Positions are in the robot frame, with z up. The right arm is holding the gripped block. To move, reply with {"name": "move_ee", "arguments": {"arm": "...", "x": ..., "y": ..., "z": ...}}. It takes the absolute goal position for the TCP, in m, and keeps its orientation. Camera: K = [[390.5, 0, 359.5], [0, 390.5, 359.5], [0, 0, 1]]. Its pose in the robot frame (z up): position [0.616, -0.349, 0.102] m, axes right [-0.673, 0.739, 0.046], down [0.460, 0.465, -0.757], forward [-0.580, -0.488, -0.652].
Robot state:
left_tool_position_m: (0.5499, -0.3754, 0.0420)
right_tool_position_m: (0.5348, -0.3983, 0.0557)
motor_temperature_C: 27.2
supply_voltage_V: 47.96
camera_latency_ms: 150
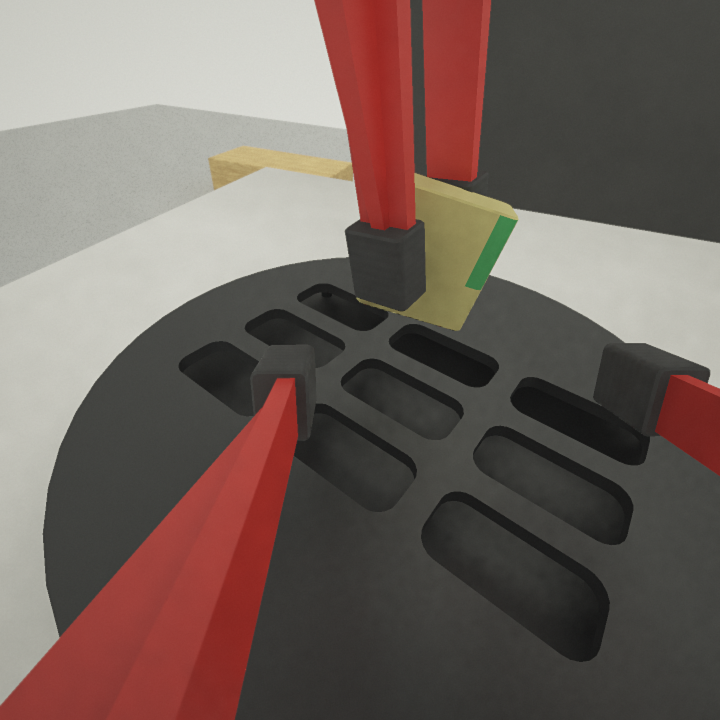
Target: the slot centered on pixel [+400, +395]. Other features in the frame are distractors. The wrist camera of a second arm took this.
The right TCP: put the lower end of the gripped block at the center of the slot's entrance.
{"name": "move_ee", "arguments": {"arm": "right", "x": 0.5429, "y": -0.3914, "z": 0.0316}}

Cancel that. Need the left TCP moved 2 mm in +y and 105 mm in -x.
{"name": "move_ee", "arguments": {"arm": "left", "x": 0.4449, "y": -0.3734, "z": 0.0420}}
